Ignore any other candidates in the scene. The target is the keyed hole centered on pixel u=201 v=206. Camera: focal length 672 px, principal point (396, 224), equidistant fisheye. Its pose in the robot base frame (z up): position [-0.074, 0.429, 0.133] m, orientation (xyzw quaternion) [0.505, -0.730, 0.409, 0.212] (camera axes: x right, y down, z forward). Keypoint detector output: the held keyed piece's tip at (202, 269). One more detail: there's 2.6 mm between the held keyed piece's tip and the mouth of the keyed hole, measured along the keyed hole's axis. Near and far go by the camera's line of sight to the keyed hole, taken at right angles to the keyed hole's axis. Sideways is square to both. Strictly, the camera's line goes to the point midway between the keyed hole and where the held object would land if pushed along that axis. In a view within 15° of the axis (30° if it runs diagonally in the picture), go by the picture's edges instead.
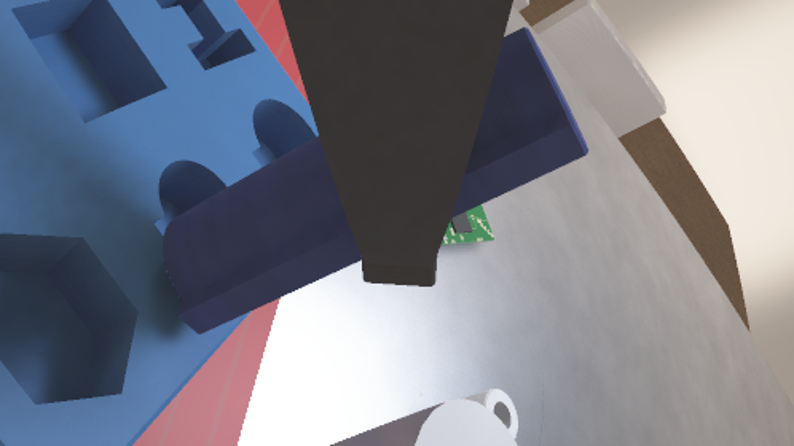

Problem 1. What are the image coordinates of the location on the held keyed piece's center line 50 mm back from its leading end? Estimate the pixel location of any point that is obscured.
(437, 148)
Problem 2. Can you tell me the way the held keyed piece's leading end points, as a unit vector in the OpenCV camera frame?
[-0.86, 0.41, 0.32]
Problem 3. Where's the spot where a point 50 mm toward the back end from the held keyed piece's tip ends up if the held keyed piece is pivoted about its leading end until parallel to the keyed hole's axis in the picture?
(412, 130)
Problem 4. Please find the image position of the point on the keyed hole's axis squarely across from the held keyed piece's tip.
(209, 200)
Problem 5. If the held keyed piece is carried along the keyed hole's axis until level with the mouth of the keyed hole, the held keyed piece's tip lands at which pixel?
(193, 275)
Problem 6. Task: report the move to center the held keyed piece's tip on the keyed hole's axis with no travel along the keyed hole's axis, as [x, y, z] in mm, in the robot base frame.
[13.8, -9.8, -2.2]
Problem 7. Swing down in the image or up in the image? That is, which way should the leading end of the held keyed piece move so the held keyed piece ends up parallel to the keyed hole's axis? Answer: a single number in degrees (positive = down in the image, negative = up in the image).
+6
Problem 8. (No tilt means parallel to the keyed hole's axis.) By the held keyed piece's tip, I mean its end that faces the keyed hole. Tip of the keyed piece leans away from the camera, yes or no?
No
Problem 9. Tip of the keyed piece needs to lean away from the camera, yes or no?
Yes
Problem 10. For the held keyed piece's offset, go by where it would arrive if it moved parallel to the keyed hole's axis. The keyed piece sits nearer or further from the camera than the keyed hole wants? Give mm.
Nearer, 13.8 mm.
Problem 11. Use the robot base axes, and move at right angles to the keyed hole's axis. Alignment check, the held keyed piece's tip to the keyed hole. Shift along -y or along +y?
-y
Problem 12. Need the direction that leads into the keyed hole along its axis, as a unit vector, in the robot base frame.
[-0.05, 0.14, -0.99]
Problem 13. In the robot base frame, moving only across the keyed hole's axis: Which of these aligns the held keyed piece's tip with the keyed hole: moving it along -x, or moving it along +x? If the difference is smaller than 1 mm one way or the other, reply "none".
+x
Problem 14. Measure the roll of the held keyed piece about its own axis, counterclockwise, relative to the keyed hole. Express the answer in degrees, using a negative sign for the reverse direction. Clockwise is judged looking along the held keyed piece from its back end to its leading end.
+22
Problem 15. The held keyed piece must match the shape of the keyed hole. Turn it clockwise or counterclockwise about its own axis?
Clockwise
